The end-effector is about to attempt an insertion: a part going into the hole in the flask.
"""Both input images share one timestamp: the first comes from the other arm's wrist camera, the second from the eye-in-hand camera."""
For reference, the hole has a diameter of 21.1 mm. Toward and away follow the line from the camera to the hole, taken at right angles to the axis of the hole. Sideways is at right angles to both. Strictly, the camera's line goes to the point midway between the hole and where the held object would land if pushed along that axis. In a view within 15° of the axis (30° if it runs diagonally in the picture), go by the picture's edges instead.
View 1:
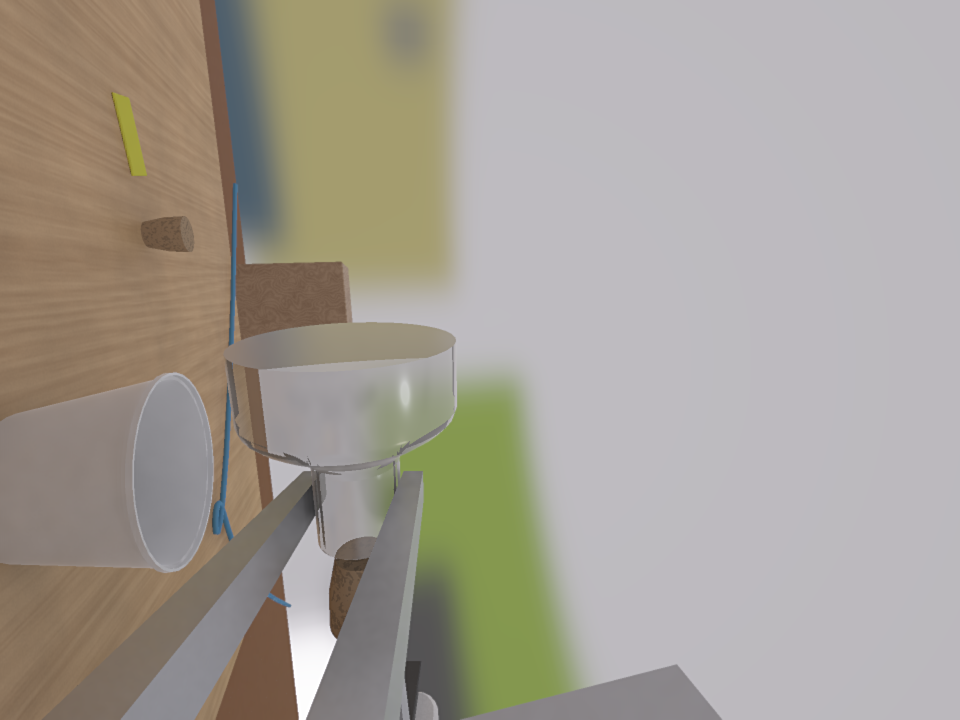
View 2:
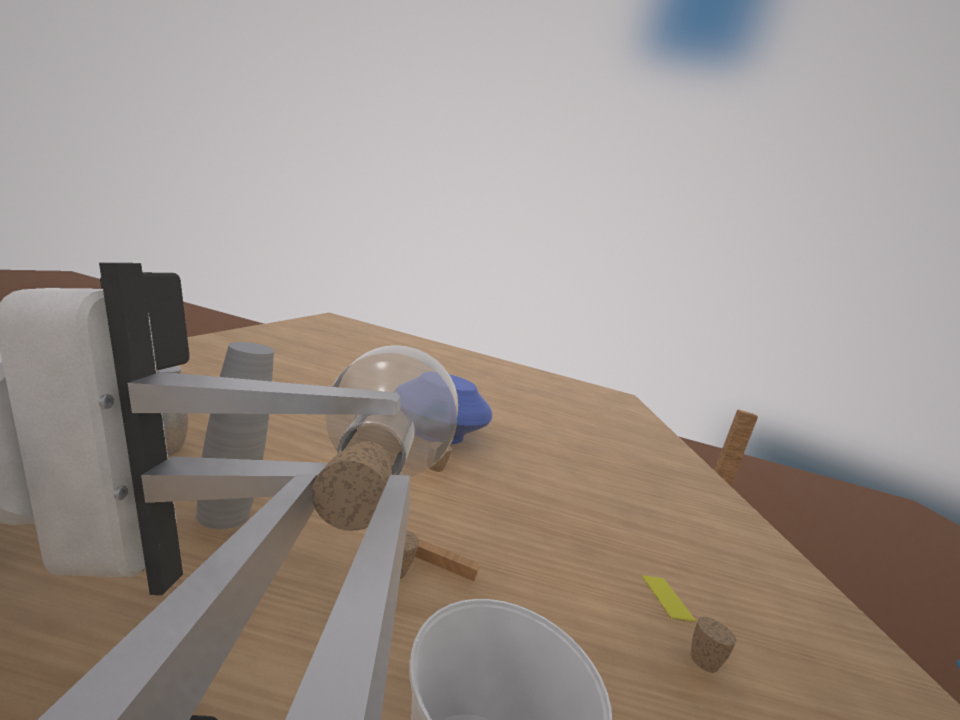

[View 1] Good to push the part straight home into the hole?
Yes. It's lined up and straight, so guide it straight in.
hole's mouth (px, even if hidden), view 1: (361, 533)
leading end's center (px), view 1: (362, 552)
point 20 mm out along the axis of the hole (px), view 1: (365, 591)
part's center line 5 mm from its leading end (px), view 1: (363, 567)
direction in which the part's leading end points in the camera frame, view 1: [0.00, -0.97, -0.26]
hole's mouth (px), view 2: (371, 454)
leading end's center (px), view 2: (367, 463)
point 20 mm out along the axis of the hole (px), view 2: (357, 481)
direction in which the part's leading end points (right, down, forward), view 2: [-0.01, -0.21, 0.98]
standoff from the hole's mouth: 6.6 mm
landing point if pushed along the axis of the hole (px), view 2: (371, 455)
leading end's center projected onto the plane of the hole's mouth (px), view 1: (360, 533)
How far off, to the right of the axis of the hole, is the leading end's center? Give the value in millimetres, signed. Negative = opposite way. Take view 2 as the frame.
0.1
